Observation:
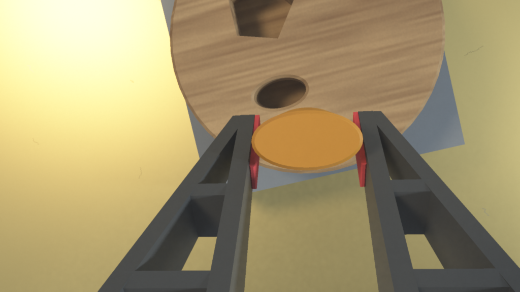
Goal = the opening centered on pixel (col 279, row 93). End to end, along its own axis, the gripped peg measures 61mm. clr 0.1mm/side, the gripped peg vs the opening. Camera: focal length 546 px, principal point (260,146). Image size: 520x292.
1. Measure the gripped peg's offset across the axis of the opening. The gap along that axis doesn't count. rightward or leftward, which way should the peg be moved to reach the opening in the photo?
leftward
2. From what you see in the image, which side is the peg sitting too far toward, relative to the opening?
The right
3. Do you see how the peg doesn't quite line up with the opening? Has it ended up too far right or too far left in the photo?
It's ended up too far right.
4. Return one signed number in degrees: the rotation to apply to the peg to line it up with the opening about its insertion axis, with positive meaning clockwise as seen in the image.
-12
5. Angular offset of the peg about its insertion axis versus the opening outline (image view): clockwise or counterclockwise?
clockwise
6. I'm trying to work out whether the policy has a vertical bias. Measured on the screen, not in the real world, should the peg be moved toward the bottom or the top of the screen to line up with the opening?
Top
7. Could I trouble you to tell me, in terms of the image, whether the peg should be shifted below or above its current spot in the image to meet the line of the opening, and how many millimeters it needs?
Above, 10 mm
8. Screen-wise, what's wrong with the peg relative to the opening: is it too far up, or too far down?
It's too far down on the screen.
